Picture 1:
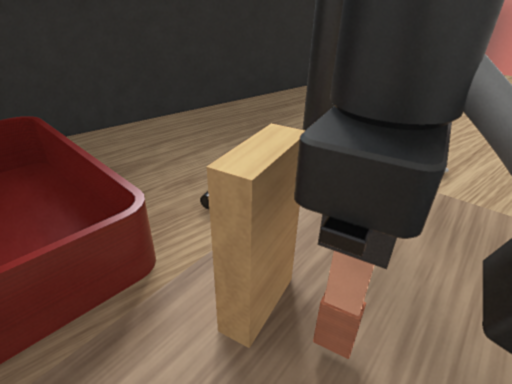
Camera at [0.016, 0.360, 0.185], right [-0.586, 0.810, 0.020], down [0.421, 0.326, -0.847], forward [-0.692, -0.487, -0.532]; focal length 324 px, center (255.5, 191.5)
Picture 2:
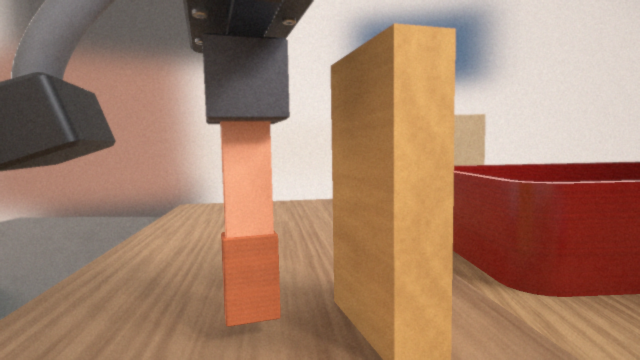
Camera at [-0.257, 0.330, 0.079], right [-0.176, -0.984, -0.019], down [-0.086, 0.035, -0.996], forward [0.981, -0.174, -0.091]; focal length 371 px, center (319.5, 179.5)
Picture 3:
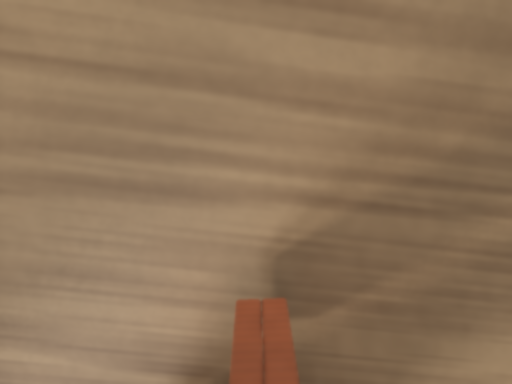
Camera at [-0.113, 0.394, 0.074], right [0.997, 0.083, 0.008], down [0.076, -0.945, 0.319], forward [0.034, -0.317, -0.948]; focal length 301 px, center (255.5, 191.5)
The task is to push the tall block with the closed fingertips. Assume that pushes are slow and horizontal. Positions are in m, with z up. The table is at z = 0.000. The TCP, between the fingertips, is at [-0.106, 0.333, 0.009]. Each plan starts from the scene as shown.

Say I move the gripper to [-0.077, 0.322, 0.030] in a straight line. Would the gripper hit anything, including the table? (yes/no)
no

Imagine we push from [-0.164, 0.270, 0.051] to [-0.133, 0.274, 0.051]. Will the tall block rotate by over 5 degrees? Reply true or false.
false

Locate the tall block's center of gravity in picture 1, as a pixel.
[260, 237]

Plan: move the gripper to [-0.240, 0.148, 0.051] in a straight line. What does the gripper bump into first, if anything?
The tall block

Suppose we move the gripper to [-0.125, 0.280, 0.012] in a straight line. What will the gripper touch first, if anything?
The tall block
